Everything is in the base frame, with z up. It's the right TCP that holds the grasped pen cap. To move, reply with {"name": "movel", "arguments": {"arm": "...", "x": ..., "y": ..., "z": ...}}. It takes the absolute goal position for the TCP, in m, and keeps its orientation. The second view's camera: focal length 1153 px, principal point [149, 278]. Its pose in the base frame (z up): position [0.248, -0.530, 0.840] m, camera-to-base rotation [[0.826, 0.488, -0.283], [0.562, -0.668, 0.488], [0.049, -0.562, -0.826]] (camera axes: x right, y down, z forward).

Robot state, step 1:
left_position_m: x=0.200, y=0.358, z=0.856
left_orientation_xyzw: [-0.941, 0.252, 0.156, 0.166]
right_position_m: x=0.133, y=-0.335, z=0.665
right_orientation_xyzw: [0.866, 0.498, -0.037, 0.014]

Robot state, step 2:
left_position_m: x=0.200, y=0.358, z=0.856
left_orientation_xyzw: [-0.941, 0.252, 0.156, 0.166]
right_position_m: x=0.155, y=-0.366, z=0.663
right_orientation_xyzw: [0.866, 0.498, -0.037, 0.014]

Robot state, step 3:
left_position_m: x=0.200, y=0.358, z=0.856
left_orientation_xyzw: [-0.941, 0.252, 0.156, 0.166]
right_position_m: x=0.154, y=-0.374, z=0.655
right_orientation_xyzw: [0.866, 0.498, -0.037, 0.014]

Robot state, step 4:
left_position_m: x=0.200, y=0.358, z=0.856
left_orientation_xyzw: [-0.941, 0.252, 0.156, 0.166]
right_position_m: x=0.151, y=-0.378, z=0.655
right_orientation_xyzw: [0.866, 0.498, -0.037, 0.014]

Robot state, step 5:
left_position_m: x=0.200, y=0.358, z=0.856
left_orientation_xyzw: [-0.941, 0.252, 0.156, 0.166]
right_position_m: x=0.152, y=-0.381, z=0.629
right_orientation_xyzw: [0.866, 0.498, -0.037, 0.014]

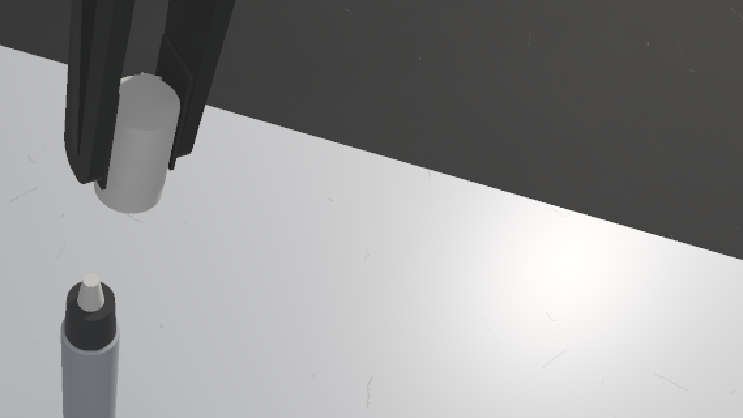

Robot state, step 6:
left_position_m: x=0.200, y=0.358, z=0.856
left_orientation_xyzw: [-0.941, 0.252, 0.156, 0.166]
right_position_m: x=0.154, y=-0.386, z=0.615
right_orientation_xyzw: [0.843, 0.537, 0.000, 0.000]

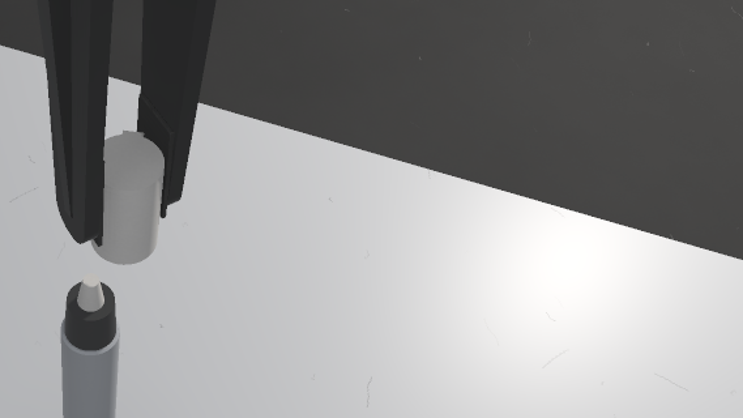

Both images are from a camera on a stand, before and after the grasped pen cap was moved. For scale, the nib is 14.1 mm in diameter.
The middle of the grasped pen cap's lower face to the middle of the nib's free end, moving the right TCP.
{"name": "movel", "arguments": {"arm": "right", "x": 0.150, "y": -0.395, "z": 0.603}}
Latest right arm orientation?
[0.843, 0.537, 0.000, 0.000]
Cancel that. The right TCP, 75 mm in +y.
{"name": "movel", "arguments": {"arm": "right", "x": 0.154, "y": -0.311, "z": 0.615}}
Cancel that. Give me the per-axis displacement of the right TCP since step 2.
x=-0.001, y=-0.020, z=-0.048
